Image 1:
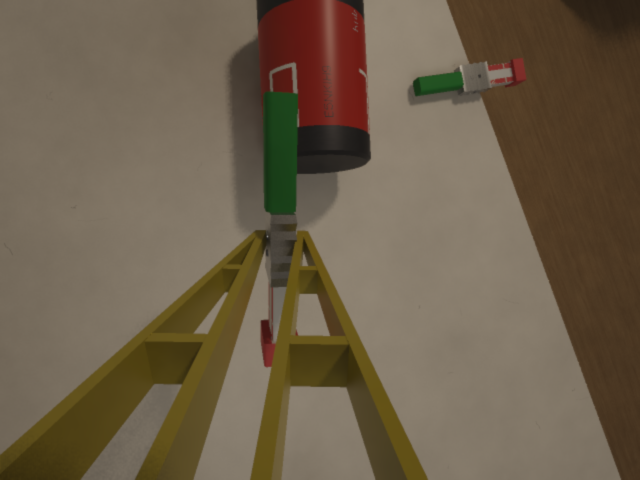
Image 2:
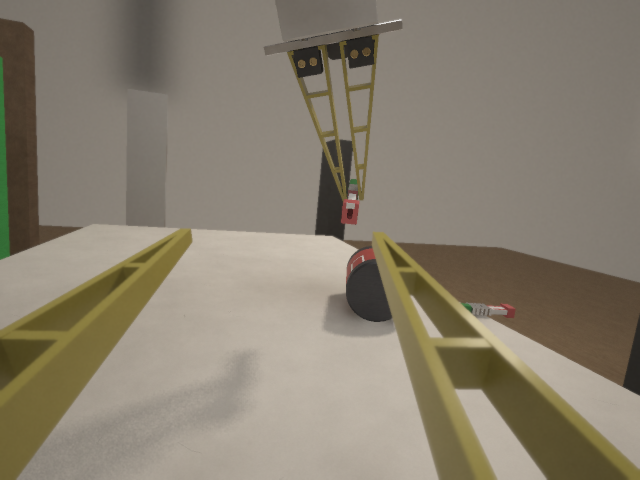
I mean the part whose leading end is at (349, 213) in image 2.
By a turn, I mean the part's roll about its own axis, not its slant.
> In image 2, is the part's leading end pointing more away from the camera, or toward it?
Toward

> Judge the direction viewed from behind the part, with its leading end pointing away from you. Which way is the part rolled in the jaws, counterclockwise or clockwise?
Counterclockwise

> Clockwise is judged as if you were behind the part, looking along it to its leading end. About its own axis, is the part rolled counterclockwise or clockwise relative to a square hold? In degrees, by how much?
Counterclockwise, 13 degrees

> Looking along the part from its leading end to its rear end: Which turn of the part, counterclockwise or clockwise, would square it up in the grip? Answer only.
Counterclockwise
